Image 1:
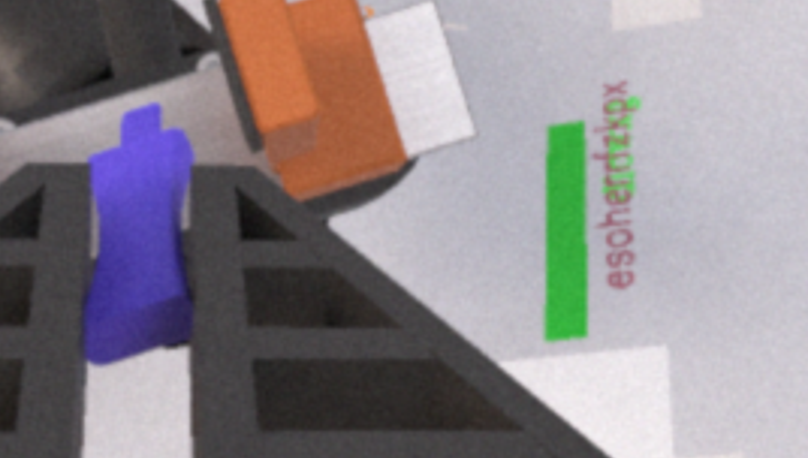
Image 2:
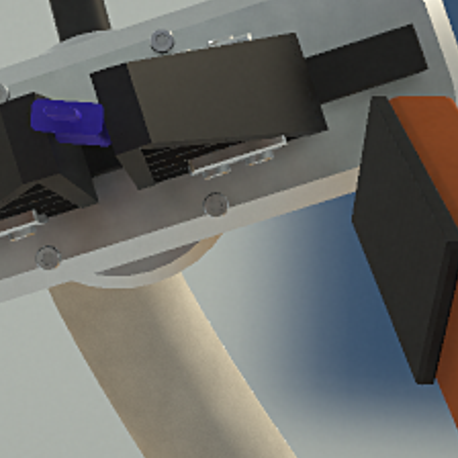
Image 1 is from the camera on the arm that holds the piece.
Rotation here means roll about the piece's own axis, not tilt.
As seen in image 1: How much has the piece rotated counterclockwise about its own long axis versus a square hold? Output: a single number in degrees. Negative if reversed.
22
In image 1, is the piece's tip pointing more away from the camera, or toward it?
away
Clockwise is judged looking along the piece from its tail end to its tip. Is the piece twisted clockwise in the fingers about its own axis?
no
